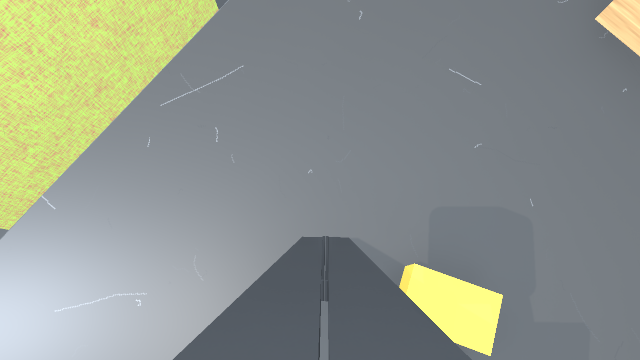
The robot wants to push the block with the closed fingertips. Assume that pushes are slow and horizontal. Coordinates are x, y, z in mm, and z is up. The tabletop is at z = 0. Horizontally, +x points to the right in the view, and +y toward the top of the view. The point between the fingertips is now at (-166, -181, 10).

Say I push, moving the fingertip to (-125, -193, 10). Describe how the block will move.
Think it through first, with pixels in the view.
The push goes from (325, 244) to (435, 275).
In the view, it goes mostly right.
The center of mass is at (443, 307).
The push's line passes above the center of mass.
Pushing right, above the center of mass, turns it clockwise.
Answer: It slides, and turns clockwise by about 25° (seen from above).
